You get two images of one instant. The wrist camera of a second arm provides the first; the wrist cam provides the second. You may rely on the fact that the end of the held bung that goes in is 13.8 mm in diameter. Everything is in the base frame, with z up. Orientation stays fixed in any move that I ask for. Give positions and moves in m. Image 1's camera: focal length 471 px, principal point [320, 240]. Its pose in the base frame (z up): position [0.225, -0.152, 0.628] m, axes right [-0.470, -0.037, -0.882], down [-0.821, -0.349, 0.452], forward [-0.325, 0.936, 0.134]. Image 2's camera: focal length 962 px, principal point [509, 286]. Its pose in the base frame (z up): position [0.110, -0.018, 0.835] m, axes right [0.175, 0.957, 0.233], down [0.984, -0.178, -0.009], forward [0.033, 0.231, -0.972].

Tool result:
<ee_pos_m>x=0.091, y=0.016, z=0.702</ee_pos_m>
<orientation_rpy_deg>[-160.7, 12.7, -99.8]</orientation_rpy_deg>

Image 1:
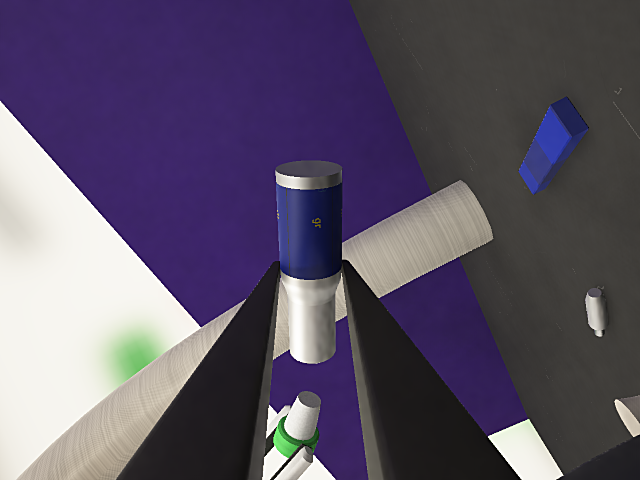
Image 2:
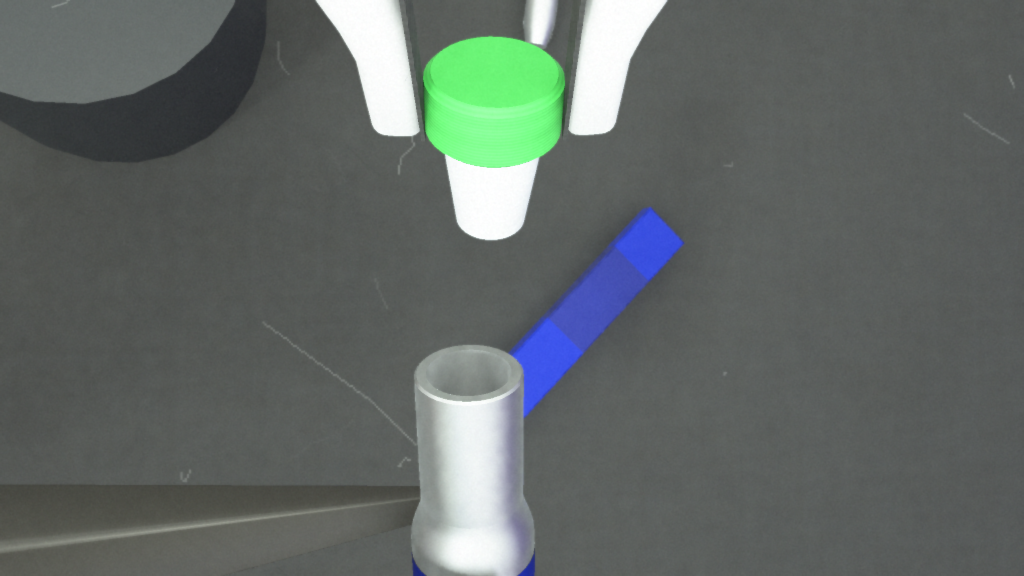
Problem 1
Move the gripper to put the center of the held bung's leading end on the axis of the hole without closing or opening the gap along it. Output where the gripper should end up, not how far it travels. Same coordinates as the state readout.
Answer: x=0.090, y=0.012, z=0.701
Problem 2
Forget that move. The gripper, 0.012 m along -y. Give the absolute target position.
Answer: x=0.091, y=0.004, z=0.702
